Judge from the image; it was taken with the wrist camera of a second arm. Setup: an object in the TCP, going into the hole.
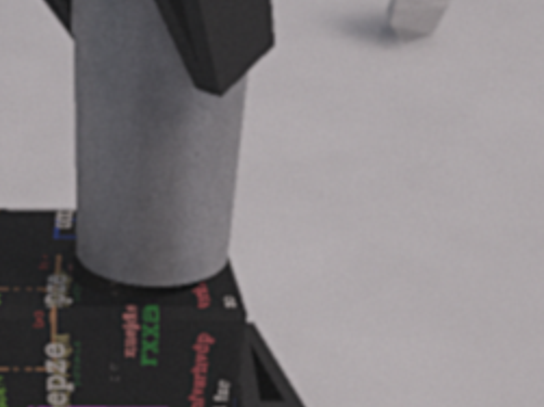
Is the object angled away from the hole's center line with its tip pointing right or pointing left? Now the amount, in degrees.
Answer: 0 degrees
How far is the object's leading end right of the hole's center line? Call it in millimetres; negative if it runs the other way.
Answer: 2.6
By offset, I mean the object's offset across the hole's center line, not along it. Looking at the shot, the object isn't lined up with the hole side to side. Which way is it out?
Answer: Right
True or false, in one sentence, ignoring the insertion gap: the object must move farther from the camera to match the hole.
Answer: True, it must move farther from the camera.
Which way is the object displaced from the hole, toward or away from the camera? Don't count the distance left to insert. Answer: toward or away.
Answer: toward
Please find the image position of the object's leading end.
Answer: (152,250)
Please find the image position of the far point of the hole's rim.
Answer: (138,232)
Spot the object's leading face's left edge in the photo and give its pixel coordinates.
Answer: (77,247)
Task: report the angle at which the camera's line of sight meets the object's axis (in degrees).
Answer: 65 degrees
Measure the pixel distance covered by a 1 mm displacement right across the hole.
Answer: 5.5
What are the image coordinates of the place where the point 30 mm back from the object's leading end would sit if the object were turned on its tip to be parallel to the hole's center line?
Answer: (161,55)
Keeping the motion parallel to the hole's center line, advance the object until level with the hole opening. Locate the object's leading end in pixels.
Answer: (150,290)
